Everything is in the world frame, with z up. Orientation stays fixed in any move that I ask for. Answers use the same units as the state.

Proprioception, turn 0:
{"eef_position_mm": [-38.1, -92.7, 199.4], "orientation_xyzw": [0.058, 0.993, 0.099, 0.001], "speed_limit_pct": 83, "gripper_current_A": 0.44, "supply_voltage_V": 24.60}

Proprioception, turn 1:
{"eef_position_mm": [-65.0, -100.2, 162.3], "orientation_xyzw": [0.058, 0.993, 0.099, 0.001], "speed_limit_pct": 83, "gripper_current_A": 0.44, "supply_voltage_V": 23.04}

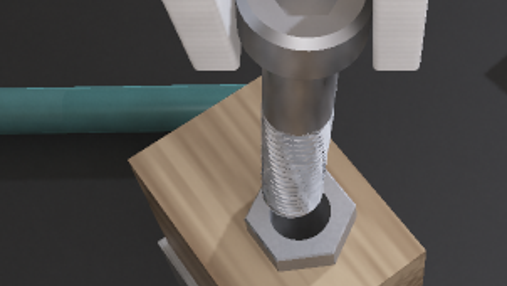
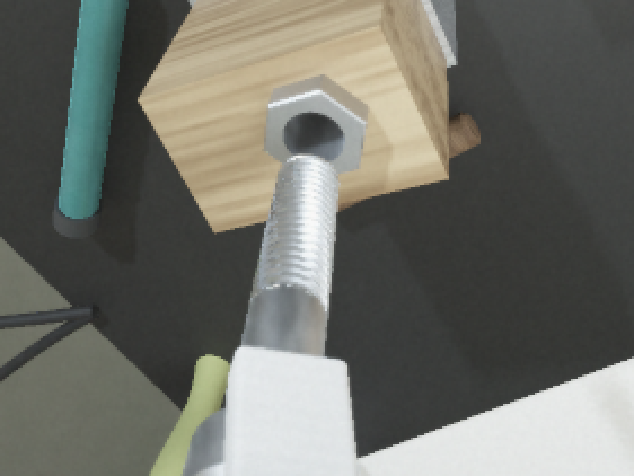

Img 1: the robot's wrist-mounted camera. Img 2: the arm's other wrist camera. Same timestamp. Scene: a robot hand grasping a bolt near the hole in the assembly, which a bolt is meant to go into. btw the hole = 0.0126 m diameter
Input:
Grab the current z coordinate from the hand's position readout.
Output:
162.3

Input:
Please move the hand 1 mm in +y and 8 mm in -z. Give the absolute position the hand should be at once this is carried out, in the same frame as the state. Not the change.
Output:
[-65.0, -99.2, 154.3]
